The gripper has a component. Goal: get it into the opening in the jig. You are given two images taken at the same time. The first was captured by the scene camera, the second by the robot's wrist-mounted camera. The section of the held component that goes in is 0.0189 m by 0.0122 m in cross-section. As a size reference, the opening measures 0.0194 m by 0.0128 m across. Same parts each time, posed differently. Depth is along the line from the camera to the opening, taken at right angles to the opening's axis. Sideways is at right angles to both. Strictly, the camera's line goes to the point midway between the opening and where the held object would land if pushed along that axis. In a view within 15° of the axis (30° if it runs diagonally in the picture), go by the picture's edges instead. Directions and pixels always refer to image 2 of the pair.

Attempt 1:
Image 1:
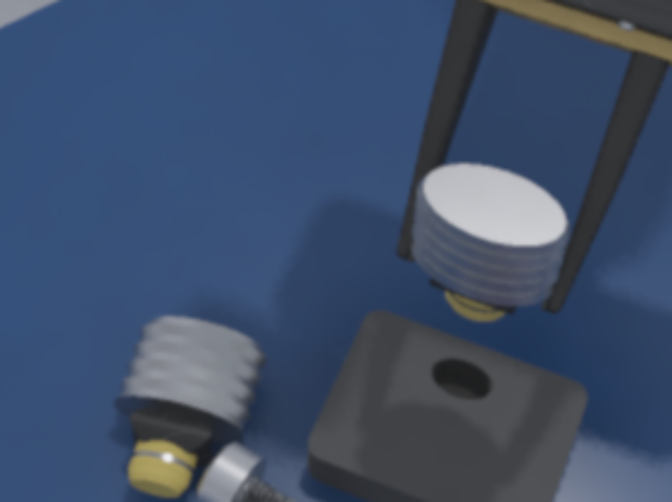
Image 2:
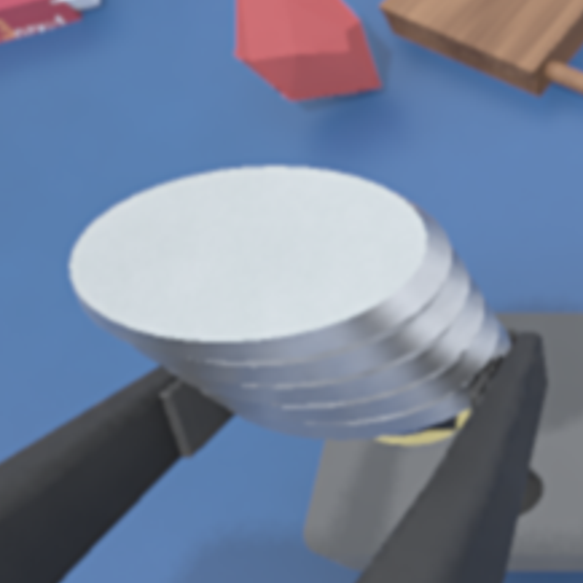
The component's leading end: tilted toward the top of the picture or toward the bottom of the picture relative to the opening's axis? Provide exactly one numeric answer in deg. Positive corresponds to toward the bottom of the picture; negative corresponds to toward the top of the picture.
0
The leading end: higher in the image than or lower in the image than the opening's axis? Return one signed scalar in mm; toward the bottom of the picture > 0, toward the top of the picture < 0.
0.0
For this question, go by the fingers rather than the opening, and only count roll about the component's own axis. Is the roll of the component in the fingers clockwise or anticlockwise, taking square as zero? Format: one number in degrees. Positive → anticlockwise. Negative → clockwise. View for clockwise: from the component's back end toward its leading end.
0
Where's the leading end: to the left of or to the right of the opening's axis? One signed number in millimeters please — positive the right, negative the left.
0.0
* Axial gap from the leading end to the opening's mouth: 45.8 mm

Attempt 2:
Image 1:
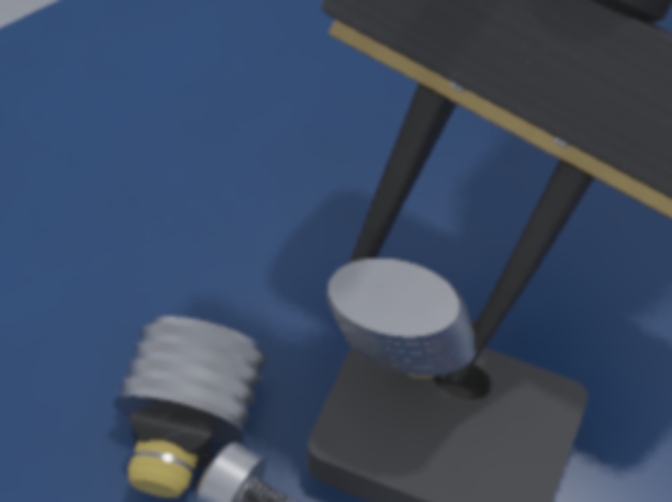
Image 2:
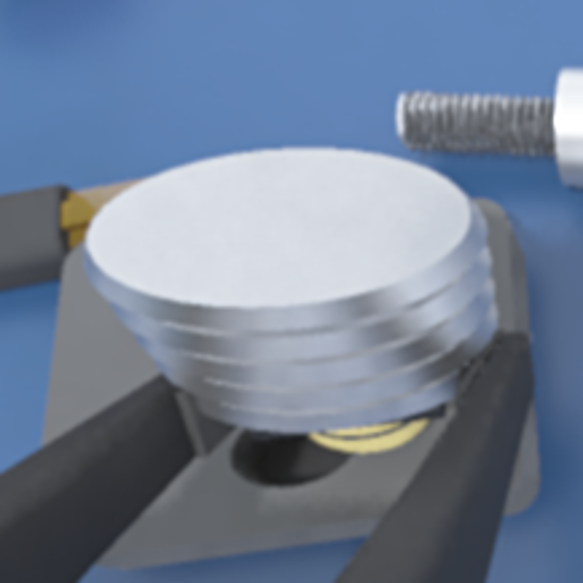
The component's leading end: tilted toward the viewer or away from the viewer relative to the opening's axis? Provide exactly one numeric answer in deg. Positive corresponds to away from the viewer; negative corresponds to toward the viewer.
1
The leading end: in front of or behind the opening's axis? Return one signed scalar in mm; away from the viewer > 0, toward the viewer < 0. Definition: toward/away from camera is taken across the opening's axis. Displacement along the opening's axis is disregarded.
-10.3
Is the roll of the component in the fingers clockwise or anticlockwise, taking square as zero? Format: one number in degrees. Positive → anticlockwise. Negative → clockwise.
13
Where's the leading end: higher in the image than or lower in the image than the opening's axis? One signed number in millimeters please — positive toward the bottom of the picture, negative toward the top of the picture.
-9.1
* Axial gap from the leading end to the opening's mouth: 3.2 mm
